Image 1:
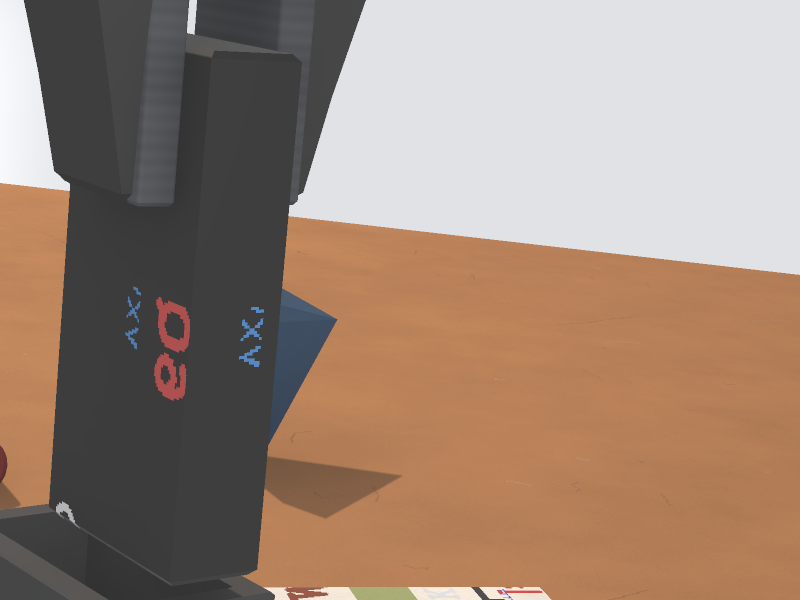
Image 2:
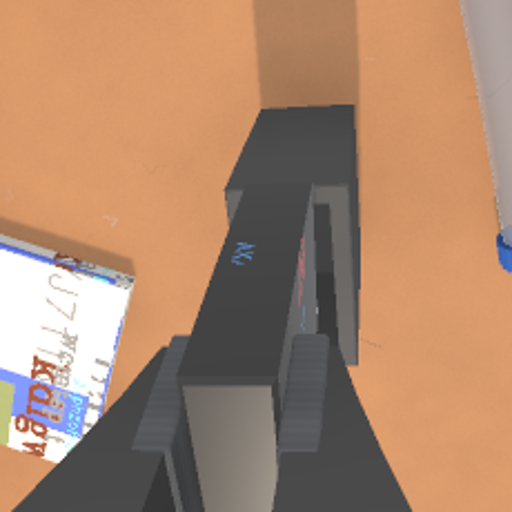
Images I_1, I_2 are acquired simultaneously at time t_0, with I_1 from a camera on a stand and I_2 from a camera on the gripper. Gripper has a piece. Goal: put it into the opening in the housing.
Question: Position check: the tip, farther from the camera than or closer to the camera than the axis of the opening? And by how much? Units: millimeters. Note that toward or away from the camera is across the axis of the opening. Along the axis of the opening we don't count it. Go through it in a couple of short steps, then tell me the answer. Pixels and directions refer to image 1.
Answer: Image 1: tip at (149, 543), opening at (103, 553)
Image 2: tip at (283, 254), opening at (294, 283)
Let g be the gap along the axis, d the offset away from image 1's camera, and s the offset to the right in image 1
s ≈ 5.8 mm
In image 1 it looks 1.6 mm out along the axis: 0.95 g + 0.33 d = 1.6
In image 2 it looks -5.5 mm out along the axis: 0.49 g + 0.82 d - 0.29 s = -5.5
Solving: g = 4.2 mm, d = -7.1 mm
=> closer, 7.1 mm
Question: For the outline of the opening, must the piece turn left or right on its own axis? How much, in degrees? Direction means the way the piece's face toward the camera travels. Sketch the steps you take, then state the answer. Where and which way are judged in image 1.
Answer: Across its tip, its midline runs from (111, 548) to (185, 538)
Matched to the opening, that would run from (112, 548) to (184, 538)
So it's rolled about 2° left
=> right, 2°
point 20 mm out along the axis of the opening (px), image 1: (114, 409)
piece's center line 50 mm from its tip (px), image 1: (178, 166)
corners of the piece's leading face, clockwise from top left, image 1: (57, 514), (129, 505), (247, 574), (171, 586)
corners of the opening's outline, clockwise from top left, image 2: (245, 207), (329, 203), (339, 353), (263, 355)
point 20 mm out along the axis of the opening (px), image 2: (285, 333)
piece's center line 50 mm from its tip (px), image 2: (252, 404)
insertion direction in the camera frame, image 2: [0.00, -0.59, 0.81]
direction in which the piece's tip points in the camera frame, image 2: [0.00, -0.59, 0.81]
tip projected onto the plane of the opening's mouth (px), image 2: (285, 245)
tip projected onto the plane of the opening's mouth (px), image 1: (146, 573)
